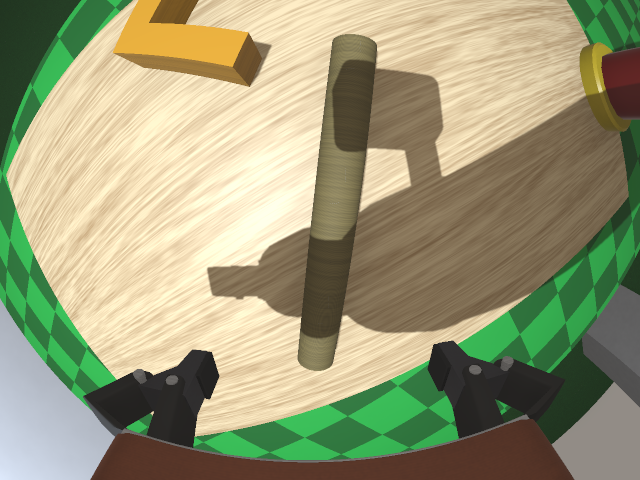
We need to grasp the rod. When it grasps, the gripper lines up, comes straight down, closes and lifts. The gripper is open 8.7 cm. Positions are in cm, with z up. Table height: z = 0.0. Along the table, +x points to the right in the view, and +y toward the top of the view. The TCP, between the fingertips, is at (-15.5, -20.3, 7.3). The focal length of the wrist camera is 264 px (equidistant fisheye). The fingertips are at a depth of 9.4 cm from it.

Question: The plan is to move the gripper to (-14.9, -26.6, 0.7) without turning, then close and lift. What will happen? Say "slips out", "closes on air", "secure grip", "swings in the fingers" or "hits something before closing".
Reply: closes on air

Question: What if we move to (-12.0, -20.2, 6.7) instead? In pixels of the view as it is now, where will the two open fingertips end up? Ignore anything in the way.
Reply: (302, 357) and (490, 335)

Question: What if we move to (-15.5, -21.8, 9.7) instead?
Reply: (208, 429) and (440, 421)

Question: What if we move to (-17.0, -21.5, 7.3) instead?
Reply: (191, 379) and (390, 381)

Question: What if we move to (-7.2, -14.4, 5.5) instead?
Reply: (424, 210) and (562, 212)

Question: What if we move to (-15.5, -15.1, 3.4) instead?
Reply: (228, 218) and (414, 212)

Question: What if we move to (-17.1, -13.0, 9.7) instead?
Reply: (98, 187) and (450, 164)

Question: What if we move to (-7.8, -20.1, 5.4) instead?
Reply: (395, 334) and (532, 310)
